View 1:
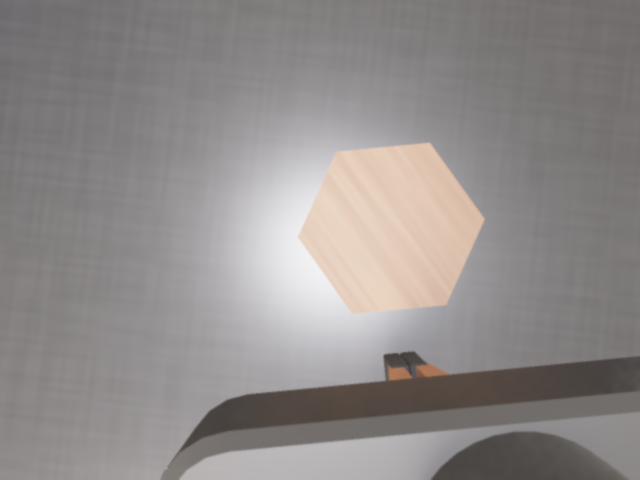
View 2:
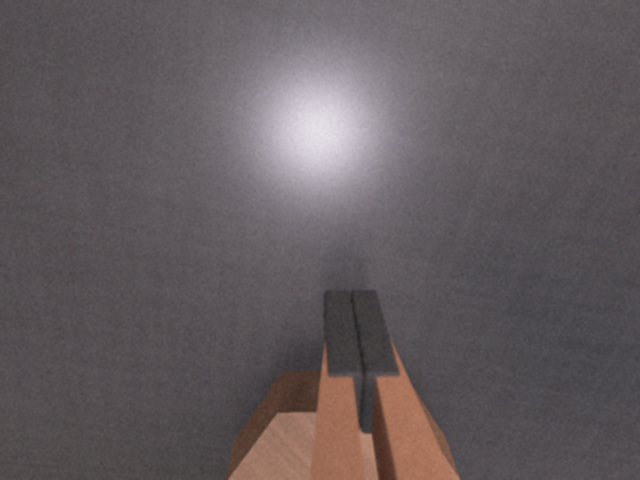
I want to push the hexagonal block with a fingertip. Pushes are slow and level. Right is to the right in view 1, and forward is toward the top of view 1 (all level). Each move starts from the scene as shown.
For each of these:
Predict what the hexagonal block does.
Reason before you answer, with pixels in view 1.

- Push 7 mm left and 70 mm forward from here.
Center of mass: (388, 228)
Path: (401, 372) to (386, 226)
Looking along the push, its line passes 1 mm left of the center of mass.
That leaves almost no lever to turn it.
Answer: It slides along with almost no turn.

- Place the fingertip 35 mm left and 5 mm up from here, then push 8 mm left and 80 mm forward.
Center of mass: (388, 228)
Path: (327, 374) to (311, 204)
Looking along the push, its line passes 36 mm left of the center of mass.
Pushing on the left turns it clockwise.
Answer: It slides, and turns clockwise by about 25° (seen from above).
